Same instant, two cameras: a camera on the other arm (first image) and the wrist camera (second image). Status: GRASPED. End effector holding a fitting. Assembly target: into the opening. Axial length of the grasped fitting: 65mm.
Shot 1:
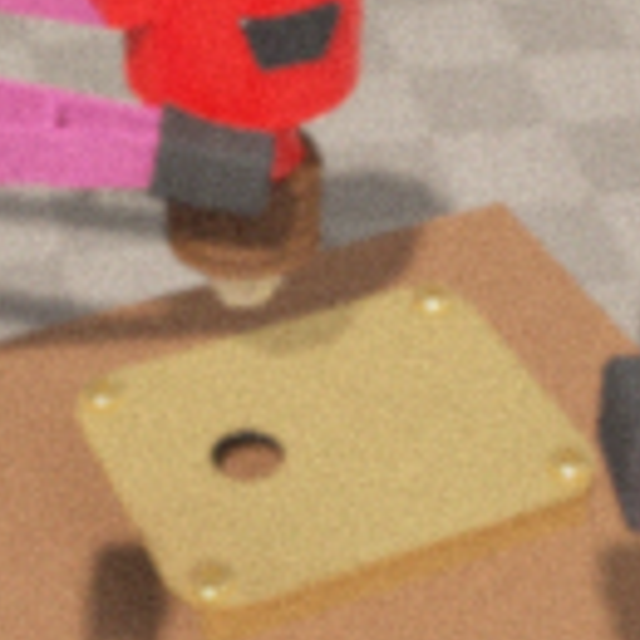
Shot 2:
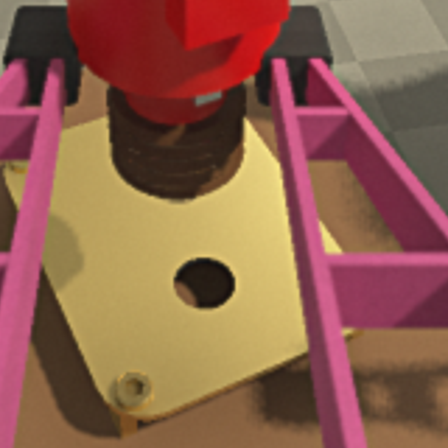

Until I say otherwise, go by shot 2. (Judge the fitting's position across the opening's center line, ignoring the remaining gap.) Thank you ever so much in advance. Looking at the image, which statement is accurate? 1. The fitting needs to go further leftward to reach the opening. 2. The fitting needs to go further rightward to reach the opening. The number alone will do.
2
